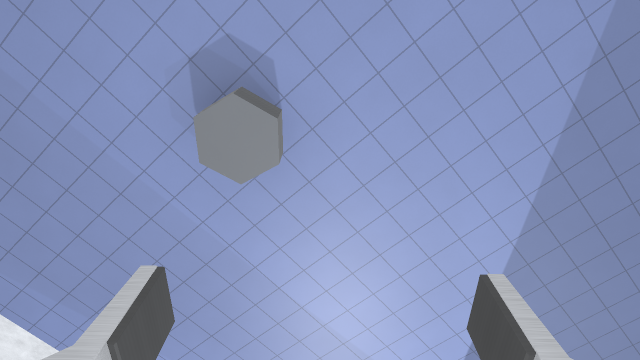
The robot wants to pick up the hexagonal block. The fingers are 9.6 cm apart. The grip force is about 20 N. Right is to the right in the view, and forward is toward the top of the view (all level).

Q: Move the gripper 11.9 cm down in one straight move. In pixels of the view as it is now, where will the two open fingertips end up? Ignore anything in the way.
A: (245, 160) and (401, 163)

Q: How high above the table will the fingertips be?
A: -1.3 cm

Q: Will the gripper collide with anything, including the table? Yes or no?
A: Yes
